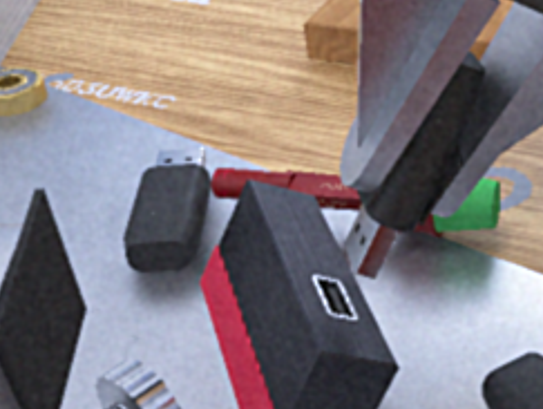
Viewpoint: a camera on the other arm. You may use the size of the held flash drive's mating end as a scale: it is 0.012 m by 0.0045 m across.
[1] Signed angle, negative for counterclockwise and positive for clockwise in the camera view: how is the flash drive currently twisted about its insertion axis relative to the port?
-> 7°
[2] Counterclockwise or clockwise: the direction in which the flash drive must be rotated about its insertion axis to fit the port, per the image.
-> counterclockwise
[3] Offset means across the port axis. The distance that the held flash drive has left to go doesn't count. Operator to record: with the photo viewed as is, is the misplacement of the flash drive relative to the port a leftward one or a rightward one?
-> Rightward
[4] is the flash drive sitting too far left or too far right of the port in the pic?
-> too far right
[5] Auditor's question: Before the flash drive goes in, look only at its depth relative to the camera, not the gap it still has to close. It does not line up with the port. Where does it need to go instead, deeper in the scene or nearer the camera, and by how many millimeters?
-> Deeper in the scene, 2 mm
